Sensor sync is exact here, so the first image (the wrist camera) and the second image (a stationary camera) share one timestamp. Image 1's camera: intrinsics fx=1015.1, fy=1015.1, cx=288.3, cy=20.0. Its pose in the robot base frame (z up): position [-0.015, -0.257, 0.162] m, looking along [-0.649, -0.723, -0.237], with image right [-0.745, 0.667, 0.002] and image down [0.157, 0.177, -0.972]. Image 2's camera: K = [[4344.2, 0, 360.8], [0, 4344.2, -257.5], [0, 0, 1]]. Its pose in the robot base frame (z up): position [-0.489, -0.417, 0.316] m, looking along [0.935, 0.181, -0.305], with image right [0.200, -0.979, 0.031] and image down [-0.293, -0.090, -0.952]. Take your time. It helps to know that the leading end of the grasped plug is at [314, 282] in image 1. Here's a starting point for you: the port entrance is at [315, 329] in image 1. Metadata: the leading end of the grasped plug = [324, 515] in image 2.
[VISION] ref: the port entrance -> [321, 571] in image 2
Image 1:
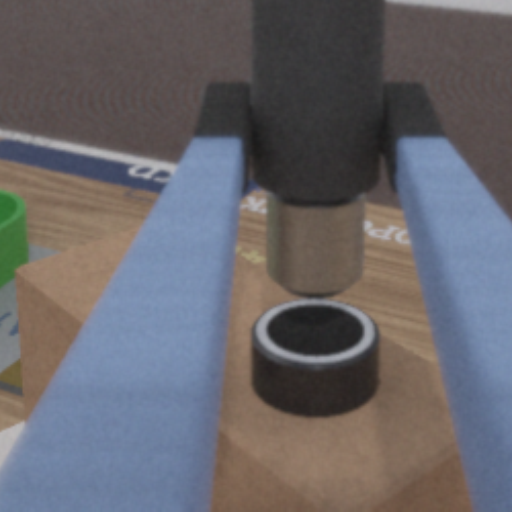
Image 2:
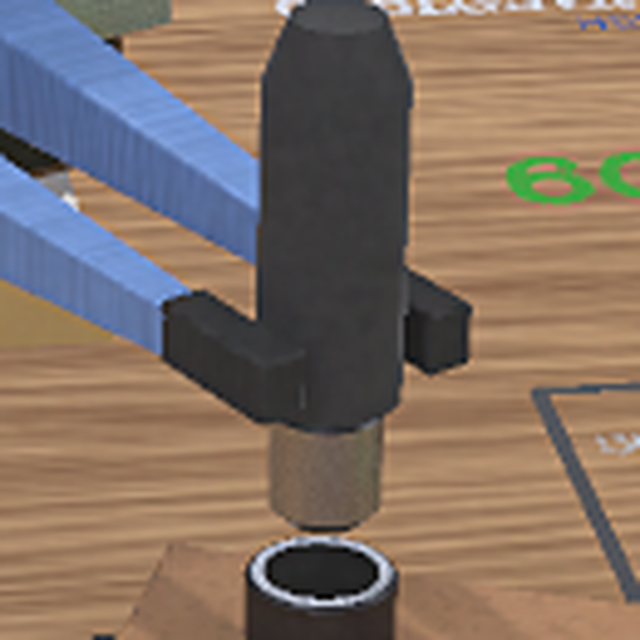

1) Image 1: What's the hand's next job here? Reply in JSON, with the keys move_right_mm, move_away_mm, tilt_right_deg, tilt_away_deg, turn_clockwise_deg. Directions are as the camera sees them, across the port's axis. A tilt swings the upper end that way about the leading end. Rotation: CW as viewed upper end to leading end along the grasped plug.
{"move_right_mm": 0.1, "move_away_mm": 0.0, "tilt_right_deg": 0, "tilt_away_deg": 0, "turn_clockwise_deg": 0}
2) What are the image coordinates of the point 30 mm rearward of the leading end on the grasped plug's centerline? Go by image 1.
[317, 44]
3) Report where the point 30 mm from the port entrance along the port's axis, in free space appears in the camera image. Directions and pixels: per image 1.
[317, 97]
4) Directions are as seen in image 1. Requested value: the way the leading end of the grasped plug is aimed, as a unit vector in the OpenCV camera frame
[0.00, 0.97, 0.24]
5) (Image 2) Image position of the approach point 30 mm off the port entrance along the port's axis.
[330, 308]
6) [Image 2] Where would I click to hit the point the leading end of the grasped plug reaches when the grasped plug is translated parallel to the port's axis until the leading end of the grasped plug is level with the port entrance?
[322, 570]
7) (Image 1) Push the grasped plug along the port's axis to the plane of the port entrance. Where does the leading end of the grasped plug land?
[314, 329]
